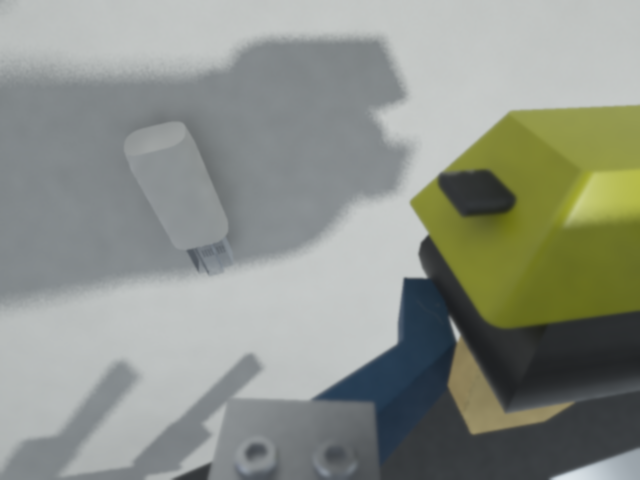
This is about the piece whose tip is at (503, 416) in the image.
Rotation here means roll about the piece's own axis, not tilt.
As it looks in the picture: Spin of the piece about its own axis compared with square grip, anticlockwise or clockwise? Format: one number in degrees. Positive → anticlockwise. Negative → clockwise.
+14
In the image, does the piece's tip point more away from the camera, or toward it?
Away
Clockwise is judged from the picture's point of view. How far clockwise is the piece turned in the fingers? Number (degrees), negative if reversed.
-14
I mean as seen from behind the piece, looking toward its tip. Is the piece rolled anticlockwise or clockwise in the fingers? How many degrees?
14 degrees anticlockwise
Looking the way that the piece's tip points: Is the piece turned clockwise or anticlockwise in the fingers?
Anticlockwise
